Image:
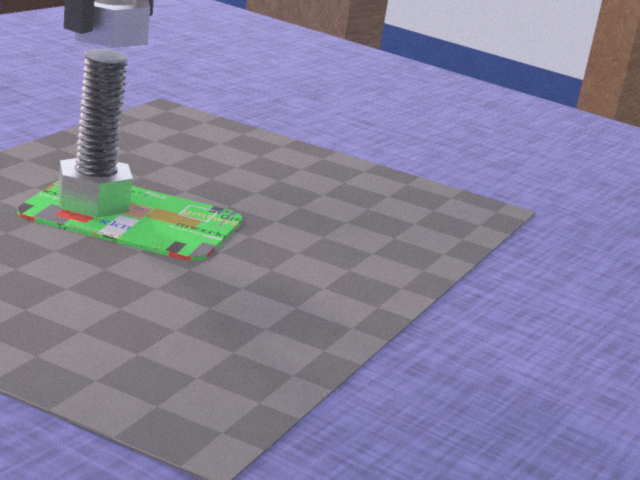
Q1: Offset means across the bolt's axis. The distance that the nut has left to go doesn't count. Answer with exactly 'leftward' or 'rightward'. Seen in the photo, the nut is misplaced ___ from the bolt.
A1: rightward
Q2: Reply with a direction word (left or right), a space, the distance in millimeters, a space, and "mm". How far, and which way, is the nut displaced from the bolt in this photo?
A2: right 1.5 mm
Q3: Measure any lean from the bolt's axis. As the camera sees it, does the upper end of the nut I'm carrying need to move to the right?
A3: Yes
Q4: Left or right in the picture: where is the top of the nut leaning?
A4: Left
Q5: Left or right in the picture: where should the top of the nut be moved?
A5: Right
